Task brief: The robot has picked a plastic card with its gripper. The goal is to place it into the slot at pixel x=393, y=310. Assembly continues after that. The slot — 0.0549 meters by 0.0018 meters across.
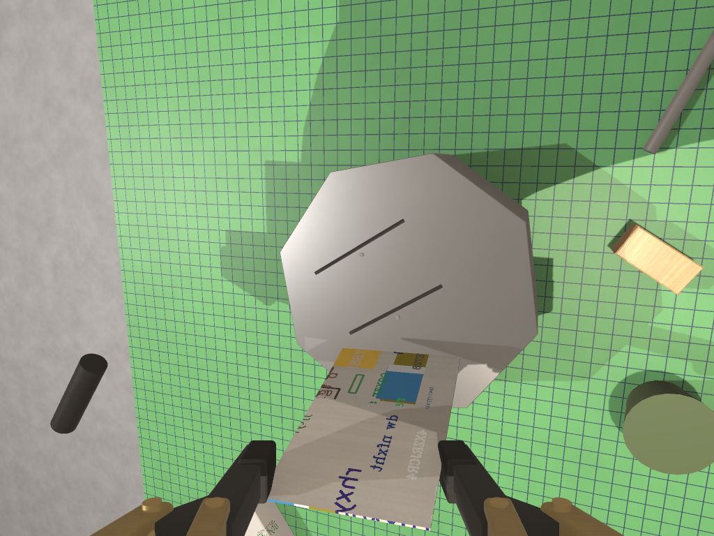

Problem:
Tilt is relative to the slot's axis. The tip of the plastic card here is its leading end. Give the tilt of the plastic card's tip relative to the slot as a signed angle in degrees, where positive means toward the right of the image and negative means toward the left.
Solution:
-3°
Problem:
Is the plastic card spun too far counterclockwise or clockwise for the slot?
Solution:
Clockwise
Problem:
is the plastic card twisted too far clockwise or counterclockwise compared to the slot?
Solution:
clockwise
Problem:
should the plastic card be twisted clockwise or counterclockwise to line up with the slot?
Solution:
counterclockwise
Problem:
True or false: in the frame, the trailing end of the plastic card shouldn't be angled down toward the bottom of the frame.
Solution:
True
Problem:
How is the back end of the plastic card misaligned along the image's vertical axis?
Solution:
Tilted down
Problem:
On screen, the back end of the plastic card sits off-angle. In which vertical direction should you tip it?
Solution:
Up
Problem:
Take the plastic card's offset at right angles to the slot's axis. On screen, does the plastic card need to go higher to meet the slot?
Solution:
Yes
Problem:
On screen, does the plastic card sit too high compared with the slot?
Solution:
No
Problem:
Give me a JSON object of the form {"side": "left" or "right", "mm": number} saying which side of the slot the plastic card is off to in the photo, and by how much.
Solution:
{"side": "right", "mm": 8.6}
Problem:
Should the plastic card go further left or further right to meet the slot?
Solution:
left
